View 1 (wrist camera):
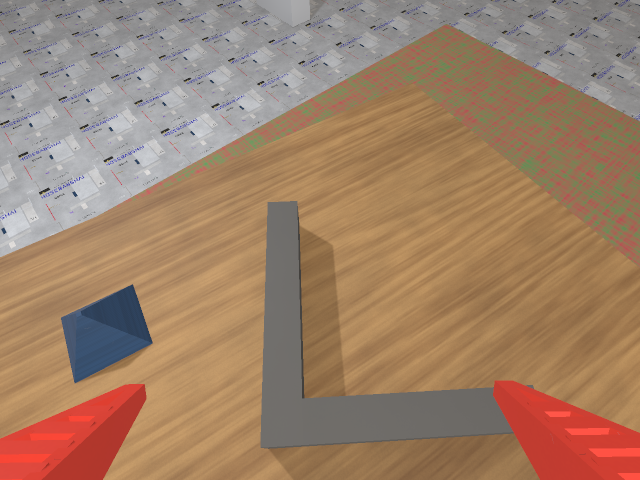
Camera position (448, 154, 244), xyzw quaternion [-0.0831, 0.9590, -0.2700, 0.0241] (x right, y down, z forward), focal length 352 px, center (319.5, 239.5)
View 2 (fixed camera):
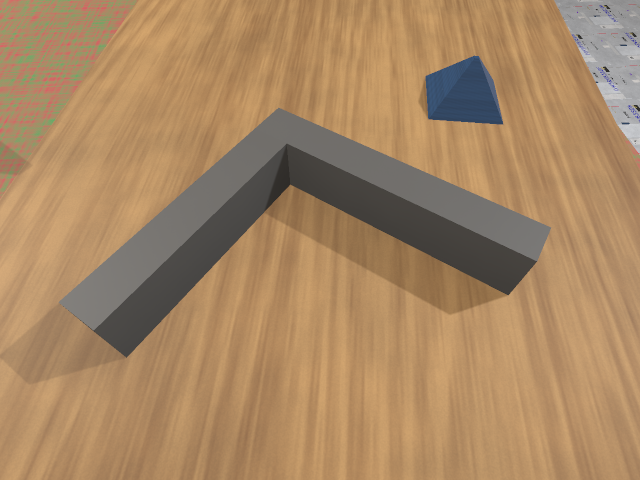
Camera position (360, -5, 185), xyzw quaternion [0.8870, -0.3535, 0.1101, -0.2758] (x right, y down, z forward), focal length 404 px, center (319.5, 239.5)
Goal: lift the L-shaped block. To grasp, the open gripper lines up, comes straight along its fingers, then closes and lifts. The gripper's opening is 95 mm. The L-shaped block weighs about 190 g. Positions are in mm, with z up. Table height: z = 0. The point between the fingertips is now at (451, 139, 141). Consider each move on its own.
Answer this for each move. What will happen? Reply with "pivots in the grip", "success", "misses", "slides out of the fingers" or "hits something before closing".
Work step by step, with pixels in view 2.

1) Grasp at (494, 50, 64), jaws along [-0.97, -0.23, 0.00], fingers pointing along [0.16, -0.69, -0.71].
Open fingertips: (408, 219) and (494, 90)
Their height above the table: 64 mm
Way in: clear.
Between the pads: nothing. They close 41 mm to the side of it.
Answer: misses

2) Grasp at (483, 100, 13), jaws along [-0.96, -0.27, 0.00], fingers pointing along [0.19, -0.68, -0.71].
Open fingertips: (305, 237) and (384, 132)
Their height above the table: 13 mm
Way in: clear.
The fingers overlap it by 31 mm from their tips.
Width at the pads: 23 mm
Once gripped, the pads press on it head-on.
Weight: about 190 g
Center of mass: (303, 210)
The pads can hold that.
Answer: success

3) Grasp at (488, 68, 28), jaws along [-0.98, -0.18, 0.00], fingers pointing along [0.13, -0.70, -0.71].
Open fingertips: (352, 248) and (443, 136)
Their height above the table: 28 mm
Way in: clear.
The fingers overlap it by 9 mm from their tips.
Width at the pads: 22 mm
Once gripped, the pads press on it head-on.
Weight: about 190 g
Center of mass: (303, 210)
The pads can hold that.
Answer: success
